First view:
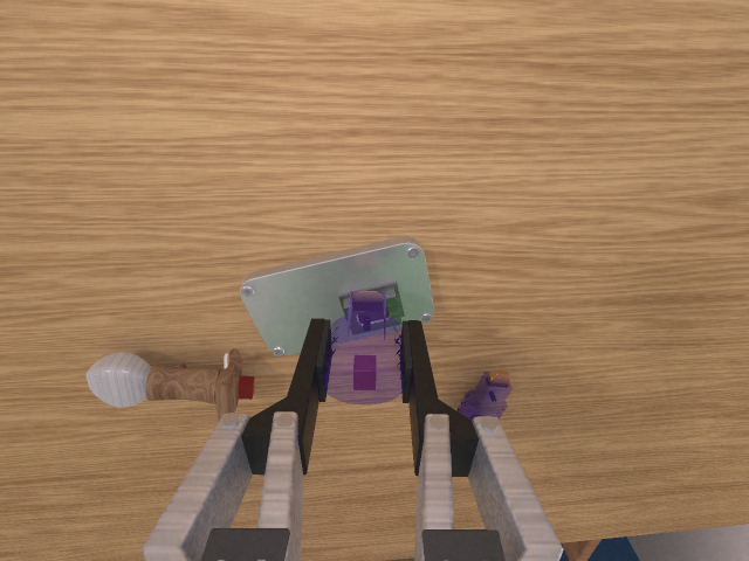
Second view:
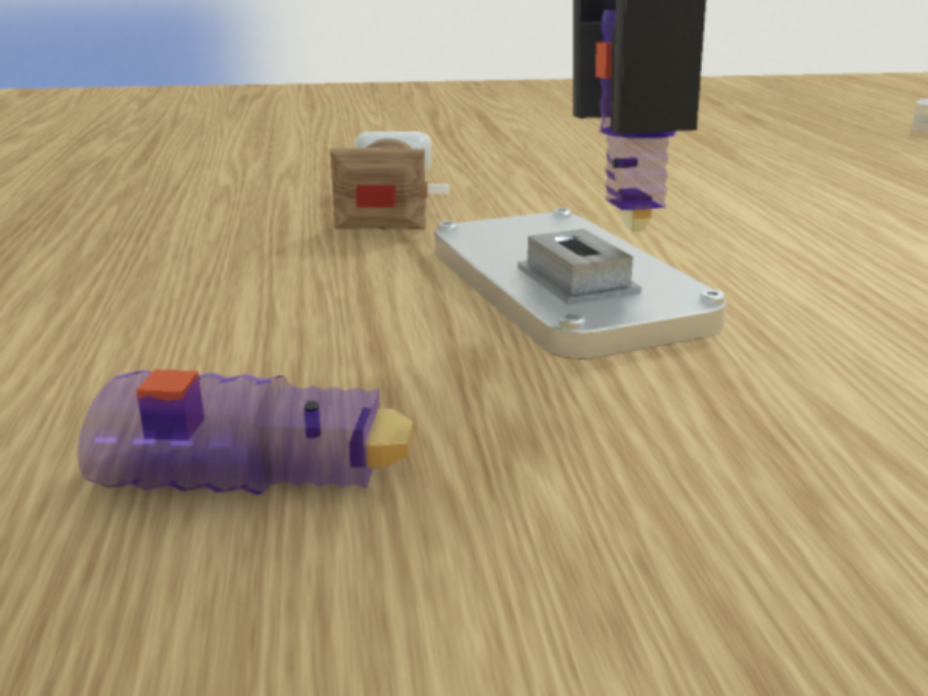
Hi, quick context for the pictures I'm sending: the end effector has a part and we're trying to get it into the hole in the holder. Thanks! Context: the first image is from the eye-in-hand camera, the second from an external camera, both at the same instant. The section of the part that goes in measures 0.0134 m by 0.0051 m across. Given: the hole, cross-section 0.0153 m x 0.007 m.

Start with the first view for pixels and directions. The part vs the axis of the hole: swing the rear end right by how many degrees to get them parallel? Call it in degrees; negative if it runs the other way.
5
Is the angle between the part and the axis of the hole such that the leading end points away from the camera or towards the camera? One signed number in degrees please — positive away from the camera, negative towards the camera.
-1
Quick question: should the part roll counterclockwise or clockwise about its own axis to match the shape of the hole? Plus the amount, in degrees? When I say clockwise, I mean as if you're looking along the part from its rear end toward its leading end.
14° counterclockwise
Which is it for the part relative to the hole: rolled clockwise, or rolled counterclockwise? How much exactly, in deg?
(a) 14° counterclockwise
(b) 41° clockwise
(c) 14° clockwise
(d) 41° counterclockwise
c
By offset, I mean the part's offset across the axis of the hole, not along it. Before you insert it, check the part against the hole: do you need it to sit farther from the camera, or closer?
Farther
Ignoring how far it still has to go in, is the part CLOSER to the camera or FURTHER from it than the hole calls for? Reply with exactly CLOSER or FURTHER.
CLOSER
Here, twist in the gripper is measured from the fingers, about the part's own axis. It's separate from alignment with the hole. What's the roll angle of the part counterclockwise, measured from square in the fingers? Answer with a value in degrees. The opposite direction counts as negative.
0
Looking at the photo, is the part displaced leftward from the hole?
Yes
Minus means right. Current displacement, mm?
1 mm
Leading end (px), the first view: (368, 293)
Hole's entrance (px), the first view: (373, 316)
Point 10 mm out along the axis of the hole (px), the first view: (375, 329)
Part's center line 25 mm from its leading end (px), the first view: (366, 329)
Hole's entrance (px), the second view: (579, 245)
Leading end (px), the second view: (633, 228)
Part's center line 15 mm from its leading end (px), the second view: (635, 173)
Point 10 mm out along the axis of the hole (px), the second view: (581, 209)
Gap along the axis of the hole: 3 mm
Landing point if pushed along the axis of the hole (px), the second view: (633, 239)
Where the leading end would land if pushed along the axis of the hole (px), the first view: (367, 289)
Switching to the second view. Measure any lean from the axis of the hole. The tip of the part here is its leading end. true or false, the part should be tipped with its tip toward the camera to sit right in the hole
false
